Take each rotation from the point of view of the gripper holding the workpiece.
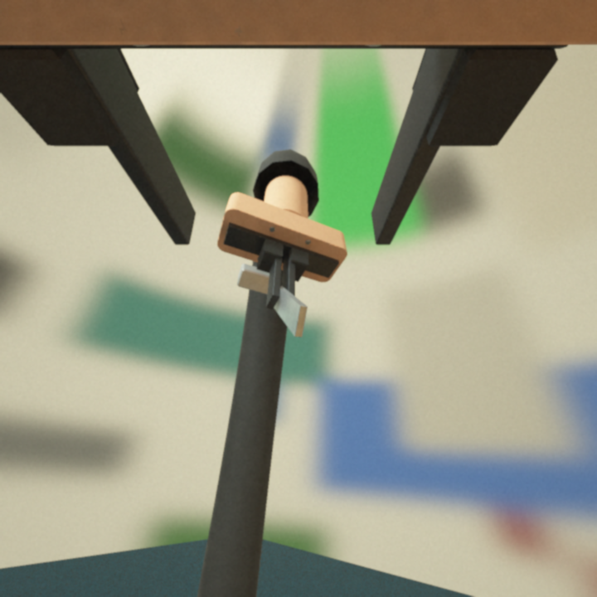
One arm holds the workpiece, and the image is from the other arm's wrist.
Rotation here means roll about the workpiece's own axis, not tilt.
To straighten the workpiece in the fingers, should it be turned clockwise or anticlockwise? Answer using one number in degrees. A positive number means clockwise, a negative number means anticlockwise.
-8
